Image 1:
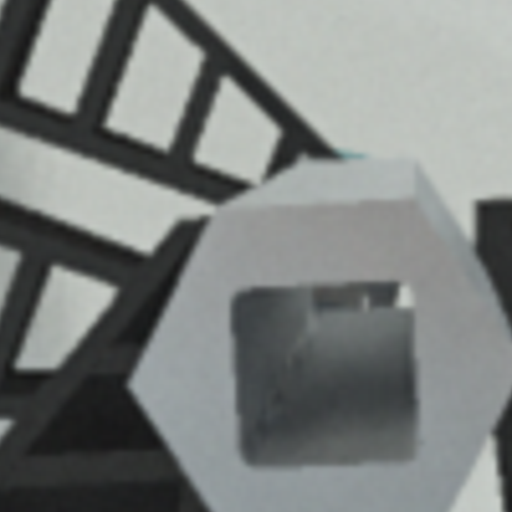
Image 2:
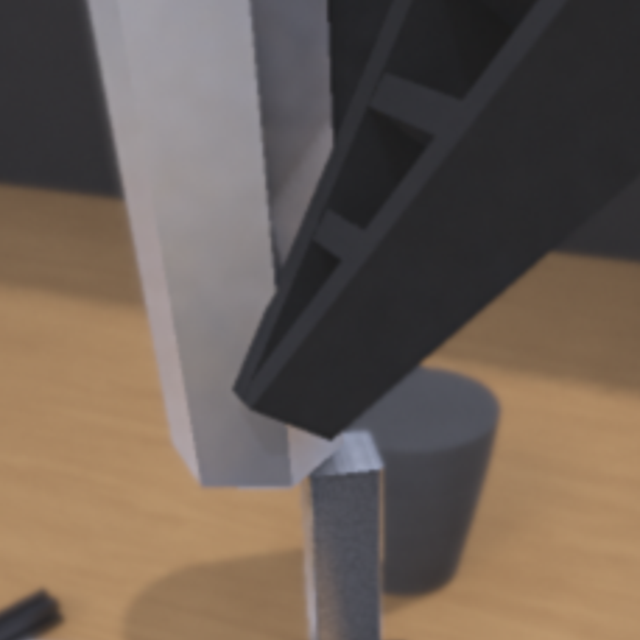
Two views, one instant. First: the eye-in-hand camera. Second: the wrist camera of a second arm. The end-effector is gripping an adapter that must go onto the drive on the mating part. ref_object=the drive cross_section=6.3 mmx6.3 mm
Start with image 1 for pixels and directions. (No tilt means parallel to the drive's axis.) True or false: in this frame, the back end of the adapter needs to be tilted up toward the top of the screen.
False
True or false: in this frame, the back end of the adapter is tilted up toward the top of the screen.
True
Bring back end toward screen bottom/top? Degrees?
Toward screen bottom, 1.7°
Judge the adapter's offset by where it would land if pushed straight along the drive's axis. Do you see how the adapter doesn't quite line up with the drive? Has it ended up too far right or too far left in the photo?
It's ended up too far right.
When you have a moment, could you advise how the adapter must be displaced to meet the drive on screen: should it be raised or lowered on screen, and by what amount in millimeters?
Lowered, 6 mm
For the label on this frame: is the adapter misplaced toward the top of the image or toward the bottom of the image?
Top
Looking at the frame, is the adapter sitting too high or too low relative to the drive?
Too high
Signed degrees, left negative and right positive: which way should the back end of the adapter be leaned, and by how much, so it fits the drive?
+2.3°
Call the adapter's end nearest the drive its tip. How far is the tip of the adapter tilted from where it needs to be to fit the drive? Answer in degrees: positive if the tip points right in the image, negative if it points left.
+2.3°
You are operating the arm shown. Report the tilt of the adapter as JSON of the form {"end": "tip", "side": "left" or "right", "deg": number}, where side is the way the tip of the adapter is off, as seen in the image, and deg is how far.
{"end": "tip", "side": "right", "deg": 2.3}
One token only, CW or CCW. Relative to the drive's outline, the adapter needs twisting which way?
CW
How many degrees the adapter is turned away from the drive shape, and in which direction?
15.6° counterclockwise
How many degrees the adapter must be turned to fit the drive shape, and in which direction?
15.6° clockwise
